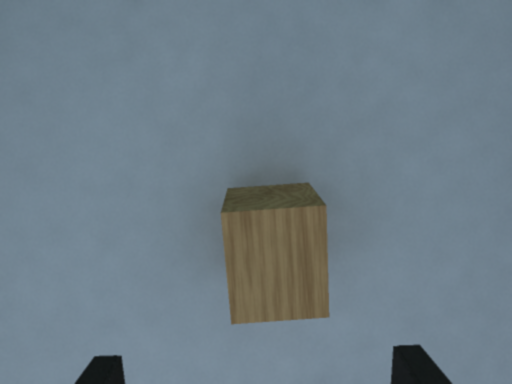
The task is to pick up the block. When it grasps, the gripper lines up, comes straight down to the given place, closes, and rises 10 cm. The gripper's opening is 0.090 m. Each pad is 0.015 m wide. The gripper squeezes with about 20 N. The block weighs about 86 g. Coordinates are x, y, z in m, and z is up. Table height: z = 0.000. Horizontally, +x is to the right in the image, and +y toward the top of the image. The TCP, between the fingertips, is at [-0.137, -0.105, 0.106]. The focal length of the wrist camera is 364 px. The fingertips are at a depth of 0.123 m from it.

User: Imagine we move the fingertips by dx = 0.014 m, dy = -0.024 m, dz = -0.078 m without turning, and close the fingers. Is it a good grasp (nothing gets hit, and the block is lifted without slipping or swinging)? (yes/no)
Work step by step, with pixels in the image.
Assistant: Open fingertips: [199, 311] and [359, 306]
Their height above the table: 0.028 m
Way in: clear.
The fingers overlap it by 0.024 m from their tips.
They meet a corner or a slope.
That's too steep for friction to hold.
Answer: no
